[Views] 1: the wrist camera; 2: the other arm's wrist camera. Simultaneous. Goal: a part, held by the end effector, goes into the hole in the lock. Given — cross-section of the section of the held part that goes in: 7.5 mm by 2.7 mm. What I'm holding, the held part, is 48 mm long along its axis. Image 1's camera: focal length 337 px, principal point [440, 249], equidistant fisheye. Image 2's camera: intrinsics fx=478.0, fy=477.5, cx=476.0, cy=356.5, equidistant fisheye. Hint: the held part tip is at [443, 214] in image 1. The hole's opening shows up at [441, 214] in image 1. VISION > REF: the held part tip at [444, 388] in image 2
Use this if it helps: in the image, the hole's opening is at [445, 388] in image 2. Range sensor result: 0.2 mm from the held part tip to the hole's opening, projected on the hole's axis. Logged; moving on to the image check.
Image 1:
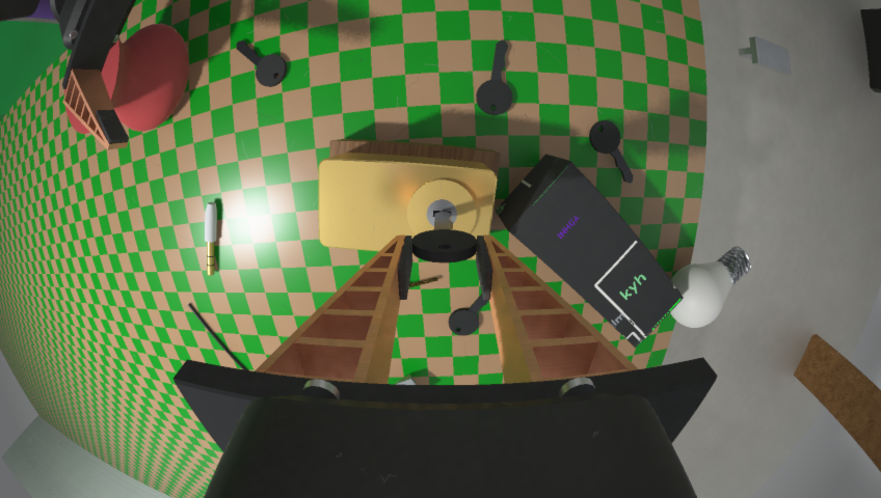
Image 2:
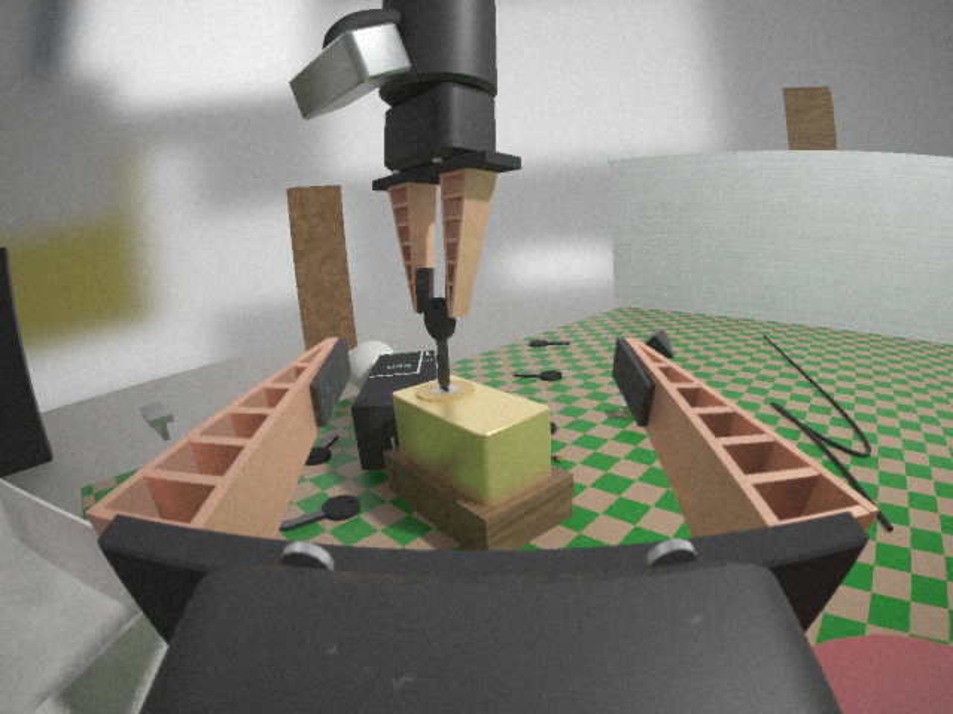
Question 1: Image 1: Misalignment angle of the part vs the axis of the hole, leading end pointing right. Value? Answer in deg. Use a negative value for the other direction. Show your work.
Leading end at [443, 214]
30 mm back along its center line: [444, 237]
If it were straight, that would be at [444, 235]
The difference has a component of 0.2 px left
At about 2.8 px/mm, that's 0.2 / 2.8 = 0.1 mm
Its tail end leans asin(0.1 / 30) = 0° that way
So: 0
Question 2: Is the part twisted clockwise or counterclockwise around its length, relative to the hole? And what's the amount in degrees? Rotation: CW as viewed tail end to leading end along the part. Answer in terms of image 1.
Counterclockwise, 5°
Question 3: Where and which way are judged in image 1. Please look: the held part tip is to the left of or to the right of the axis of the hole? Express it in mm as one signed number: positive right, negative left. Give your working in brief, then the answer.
Leading end at [443, 214], hole at [441, 214]
Gap along the axis ≈ 0.2 mm
Pushed straight in, it lands at [443, 214]
Its miss has a component of 1.8 px right
Scale that way ≈ 2.26 px/mm
Offset = 1.8 / 2.26 = 0.8 mm
So: 0.8
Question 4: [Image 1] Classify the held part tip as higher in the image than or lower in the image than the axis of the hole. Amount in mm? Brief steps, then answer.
Leading end at [443, 214], hole at [441, 214]
Gap along the axis ≈ 0.2 mm
Pushed straight in, it lands at [443, 214]
Its miss has a component of 0.3 px toward the bottom of the picture
Scale that way ≈ 2.19 px/mm
Offset = 0.3 / 2.19 = 0.1 mm
So: Lower, 0.1 mm
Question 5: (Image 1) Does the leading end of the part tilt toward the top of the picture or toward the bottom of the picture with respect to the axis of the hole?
Up
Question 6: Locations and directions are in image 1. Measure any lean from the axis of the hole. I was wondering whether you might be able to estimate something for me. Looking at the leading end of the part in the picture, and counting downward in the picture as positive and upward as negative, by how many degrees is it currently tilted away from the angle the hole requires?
-2°
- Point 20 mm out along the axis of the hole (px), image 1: [442, 227]
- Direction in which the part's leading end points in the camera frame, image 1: [0.00, -0.37, 0.93]
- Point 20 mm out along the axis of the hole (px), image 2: [441, 352]
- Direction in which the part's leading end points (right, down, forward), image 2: [0.05, 0.97, 0.24]
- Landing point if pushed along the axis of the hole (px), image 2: [444, 388]
